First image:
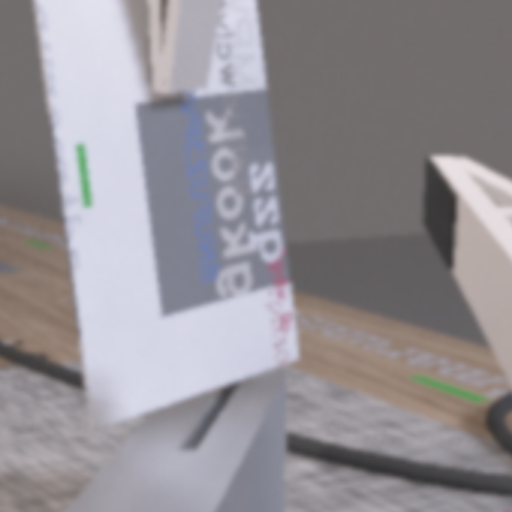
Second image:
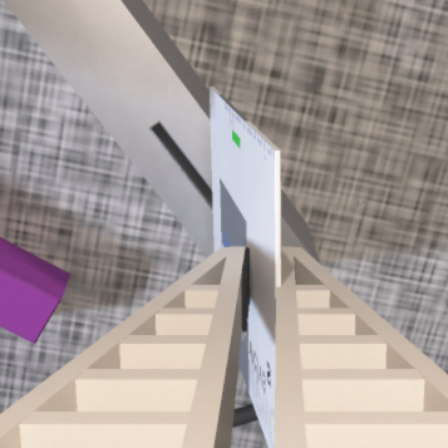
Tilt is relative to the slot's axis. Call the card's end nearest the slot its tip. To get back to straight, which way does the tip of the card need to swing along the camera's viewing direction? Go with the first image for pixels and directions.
Away from the camera

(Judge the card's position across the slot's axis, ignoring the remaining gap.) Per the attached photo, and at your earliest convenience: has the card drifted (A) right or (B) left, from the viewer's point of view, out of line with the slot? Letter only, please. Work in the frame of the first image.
B

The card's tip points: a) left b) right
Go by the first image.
b

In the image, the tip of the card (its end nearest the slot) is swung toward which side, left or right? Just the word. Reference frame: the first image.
right

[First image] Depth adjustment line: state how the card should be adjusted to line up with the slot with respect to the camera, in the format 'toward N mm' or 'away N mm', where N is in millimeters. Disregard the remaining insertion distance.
away 5.5 mm
